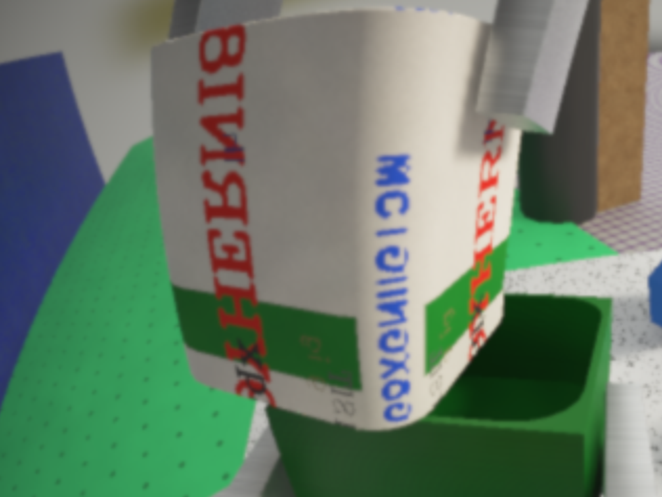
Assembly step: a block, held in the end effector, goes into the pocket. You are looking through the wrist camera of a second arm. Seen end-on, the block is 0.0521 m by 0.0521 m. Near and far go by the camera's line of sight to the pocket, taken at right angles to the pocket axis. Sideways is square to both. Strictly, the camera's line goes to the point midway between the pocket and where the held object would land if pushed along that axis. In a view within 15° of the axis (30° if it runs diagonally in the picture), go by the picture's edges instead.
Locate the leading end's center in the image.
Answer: (350, 333)

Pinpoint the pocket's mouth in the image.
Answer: (459, 341)

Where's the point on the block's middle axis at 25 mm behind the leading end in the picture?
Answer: (344, 209)

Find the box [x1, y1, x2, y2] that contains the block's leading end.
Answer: [171, 271, 513, 443]

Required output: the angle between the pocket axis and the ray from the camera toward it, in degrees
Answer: 66

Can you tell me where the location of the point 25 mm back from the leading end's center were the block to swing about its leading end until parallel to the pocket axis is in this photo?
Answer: (330, 209)

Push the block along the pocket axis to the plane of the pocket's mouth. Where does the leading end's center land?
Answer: (353, 352)

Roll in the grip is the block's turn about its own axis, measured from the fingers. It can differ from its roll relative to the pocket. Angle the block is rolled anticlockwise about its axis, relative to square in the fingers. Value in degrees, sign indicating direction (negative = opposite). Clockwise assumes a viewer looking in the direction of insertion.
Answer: -4

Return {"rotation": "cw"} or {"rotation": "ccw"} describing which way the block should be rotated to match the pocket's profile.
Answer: {"rotation": "ccw"}

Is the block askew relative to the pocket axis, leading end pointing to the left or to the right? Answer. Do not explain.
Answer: Left

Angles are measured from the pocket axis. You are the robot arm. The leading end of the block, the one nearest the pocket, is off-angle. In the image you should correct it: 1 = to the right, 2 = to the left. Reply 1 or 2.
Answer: 1

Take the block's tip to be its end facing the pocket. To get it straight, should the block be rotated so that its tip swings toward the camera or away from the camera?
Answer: Toward the camera

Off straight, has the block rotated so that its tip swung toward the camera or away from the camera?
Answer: Away from the camera

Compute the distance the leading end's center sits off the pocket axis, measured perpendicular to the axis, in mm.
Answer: 21.7
